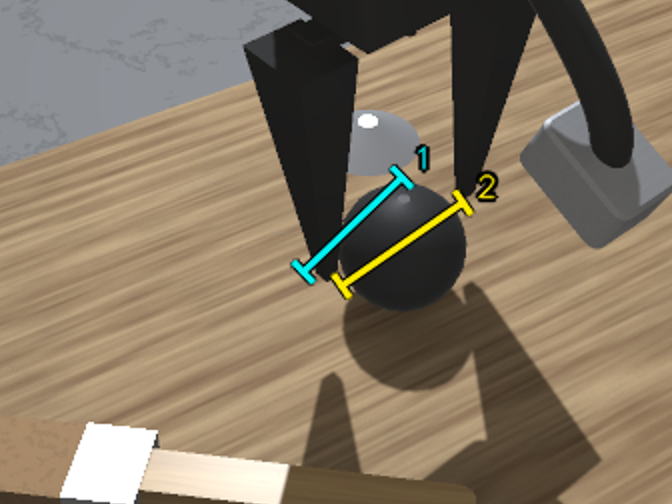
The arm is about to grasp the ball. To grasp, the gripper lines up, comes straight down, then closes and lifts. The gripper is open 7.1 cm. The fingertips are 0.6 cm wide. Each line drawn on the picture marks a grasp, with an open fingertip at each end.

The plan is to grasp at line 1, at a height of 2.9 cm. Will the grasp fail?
Yes
